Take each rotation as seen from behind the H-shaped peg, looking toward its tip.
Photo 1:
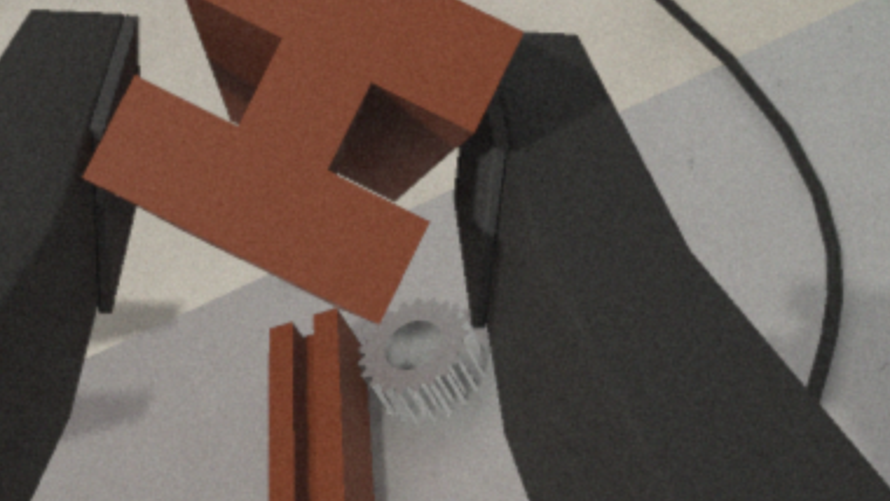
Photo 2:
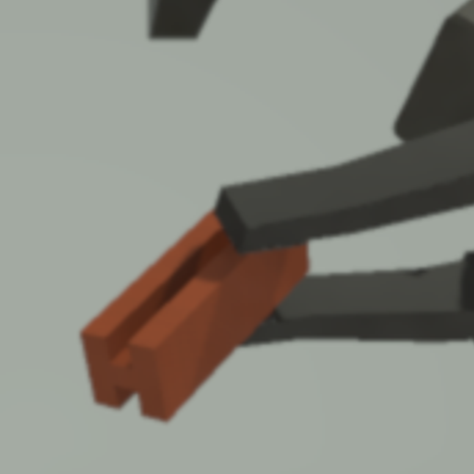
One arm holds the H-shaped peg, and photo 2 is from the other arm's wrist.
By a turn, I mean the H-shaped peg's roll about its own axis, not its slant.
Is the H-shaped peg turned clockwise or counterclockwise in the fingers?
Clockwise
